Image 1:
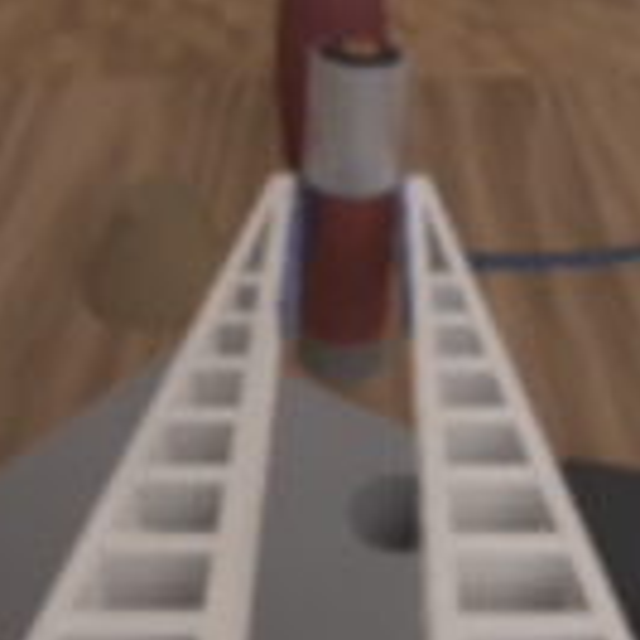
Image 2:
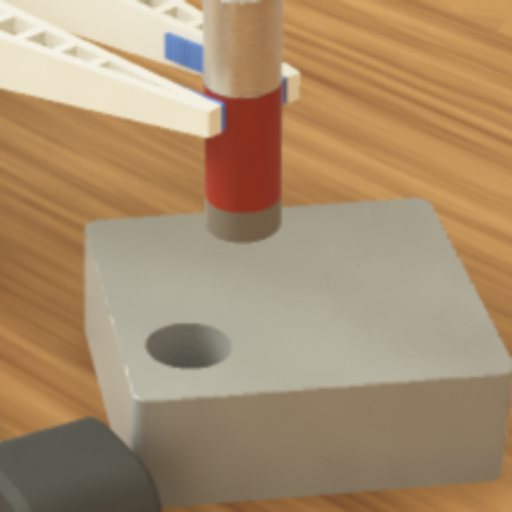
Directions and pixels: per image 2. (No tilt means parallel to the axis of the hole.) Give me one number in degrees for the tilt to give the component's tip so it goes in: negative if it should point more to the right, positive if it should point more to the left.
+2°
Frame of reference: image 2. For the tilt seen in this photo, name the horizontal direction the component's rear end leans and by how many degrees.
Left, 2°
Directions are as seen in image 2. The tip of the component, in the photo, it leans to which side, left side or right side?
right
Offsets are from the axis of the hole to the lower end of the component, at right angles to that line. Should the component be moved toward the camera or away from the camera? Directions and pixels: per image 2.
toward the camera
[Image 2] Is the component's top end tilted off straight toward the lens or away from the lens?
Toward the lens, 3 degrees.
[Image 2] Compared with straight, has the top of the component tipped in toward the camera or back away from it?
It has tipped 3 degrees in toward the camera.
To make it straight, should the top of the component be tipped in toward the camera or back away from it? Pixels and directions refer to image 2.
It should be tipped 3 degrees back away from the camera.
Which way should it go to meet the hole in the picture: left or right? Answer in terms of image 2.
Left
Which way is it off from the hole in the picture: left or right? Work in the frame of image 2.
Right
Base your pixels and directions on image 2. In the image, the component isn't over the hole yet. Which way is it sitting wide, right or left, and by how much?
Right, 9.5 mm
